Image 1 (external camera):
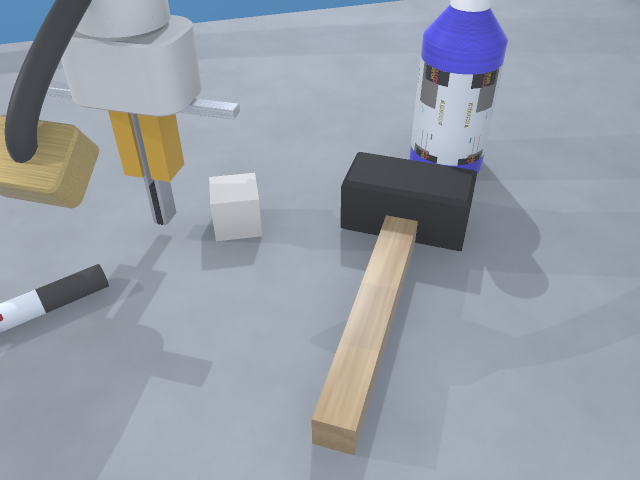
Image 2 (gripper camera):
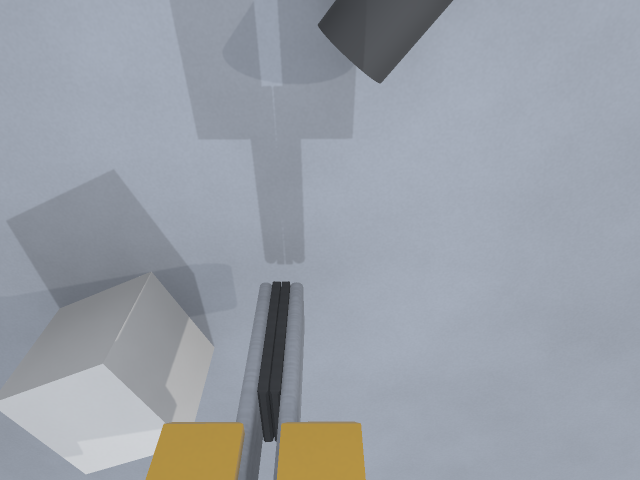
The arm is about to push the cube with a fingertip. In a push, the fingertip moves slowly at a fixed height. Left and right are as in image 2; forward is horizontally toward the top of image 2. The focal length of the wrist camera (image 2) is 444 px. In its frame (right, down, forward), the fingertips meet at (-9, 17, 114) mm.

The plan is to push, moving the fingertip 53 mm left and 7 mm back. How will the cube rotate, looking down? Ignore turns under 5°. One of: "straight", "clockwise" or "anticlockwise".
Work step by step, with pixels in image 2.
The push goes from (283, 305) to (83, 326).
In image 2, it goes mostly left.
The center of mass is at (119, 371). Projected to the push's height, it's at (124, 360).
The push's line passes above the center of mass.
Pushing left, above the center of mass, turns it counterclockwise.
Answer: anticlockwise

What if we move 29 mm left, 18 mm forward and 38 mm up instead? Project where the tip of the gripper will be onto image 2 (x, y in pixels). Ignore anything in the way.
(83, 379)

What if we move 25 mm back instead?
(287, 370)
